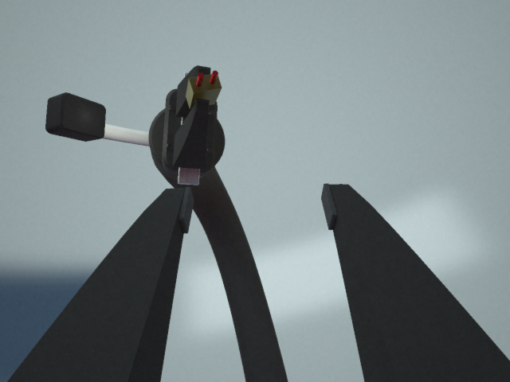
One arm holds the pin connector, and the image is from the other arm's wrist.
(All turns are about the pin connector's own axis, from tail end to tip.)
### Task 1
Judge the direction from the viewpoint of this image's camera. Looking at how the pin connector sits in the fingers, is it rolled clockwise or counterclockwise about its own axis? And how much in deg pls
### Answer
counterclockwise, 20 deg

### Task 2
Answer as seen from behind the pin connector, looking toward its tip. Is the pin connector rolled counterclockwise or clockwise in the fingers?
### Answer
clockwise
